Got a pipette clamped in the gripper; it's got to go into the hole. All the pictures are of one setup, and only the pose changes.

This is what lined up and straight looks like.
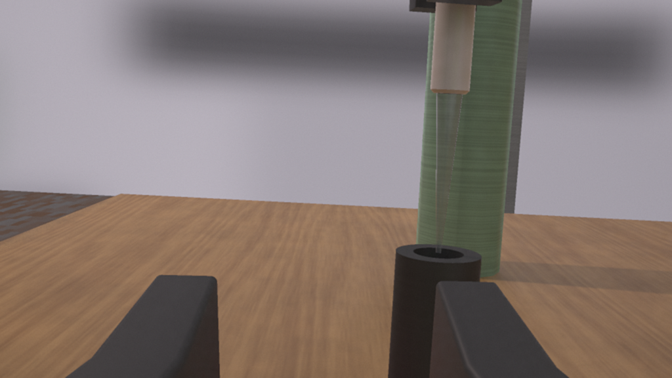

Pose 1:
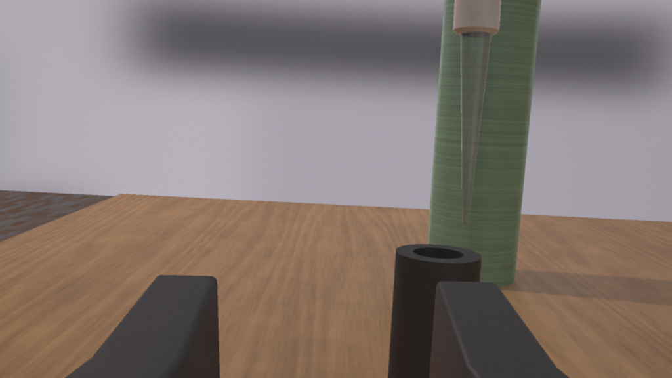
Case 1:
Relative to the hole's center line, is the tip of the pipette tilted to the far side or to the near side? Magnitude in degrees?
near side, 2.8 degrees

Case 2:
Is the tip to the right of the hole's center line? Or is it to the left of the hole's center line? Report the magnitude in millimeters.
right, 6.5 mm

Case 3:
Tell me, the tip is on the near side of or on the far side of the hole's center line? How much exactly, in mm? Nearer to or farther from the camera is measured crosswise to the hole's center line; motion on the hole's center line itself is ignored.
near side, 28.2 mm
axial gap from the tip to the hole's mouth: 14.0 mm

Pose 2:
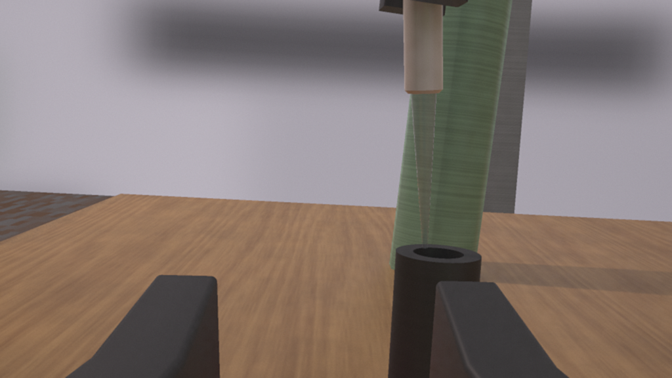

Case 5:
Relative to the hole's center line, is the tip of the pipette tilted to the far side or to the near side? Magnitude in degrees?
far side, 4.1 degrees

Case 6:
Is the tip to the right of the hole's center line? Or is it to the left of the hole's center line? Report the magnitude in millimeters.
left, 4.0 mm

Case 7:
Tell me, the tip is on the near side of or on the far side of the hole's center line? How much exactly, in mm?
far side, 4.6 mm
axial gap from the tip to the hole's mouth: 0.2 mm

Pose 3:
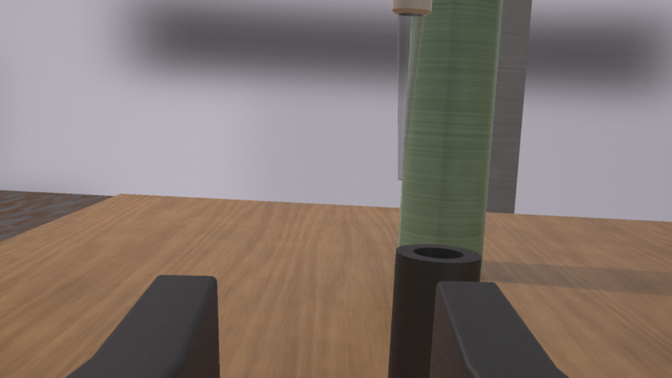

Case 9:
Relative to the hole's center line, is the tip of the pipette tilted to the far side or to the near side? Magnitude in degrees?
far side, 0.8 degrees

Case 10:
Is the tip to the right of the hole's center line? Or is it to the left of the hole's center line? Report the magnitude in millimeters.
left, 12.3 mm

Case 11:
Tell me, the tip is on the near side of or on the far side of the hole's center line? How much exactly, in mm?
near side, 3.6 mm
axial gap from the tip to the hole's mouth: 21.1 mm

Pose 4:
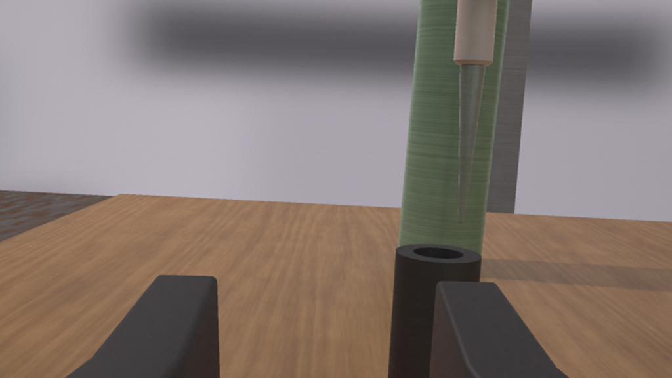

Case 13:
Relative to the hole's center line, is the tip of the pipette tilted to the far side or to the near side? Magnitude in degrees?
near side, 0.2 degrees

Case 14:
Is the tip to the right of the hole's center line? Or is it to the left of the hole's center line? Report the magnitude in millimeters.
right, 5.9 mm

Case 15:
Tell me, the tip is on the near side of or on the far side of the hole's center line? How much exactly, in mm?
far side, 3.9 mm
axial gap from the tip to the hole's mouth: 8.7 mm

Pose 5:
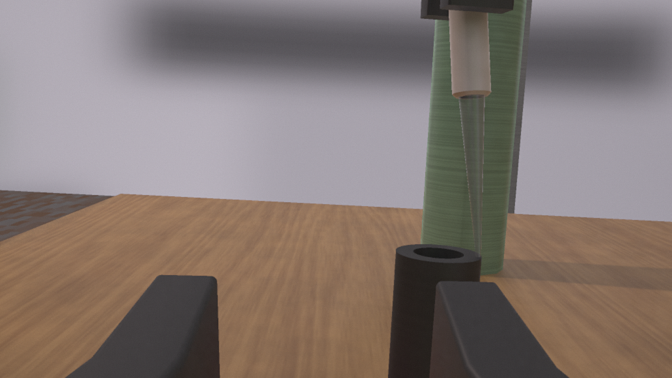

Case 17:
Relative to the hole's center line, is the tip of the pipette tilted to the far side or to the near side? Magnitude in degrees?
near side, 7.1 degrees

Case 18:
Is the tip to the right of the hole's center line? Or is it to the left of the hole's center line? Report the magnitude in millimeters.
right, 11.4 mm

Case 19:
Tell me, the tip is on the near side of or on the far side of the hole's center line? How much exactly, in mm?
near side, 2.0 mm
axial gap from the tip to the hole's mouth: 0.3 mm

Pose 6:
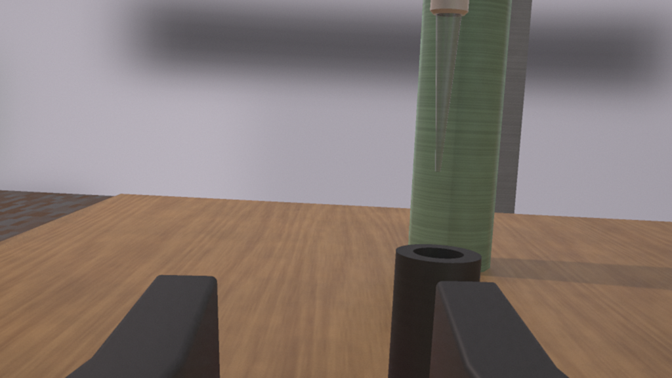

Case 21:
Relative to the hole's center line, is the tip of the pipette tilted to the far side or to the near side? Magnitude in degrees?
0.0 degrees

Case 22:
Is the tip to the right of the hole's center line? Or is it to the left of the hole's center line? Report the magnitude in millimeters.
left, 1.8 mm

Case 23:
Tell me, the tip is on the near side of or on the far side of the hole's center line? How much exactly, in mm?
far side, 8.2 mm
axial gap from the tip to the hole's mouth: 23.1 mm

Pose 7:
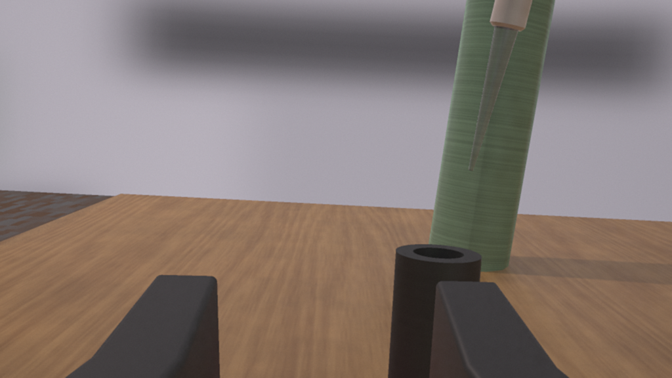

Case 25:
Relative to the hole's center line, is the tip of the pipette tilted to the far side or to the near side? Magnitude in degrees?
far side, 3.0 degrees

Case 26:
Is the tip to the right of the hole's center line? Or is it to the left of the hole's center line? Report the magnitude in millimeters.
right, 7.9 mm

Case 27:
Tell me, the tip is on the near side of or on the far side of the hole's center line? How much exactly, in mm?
far side, 27.6 mm
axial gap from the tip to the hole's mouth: 22.5 mm
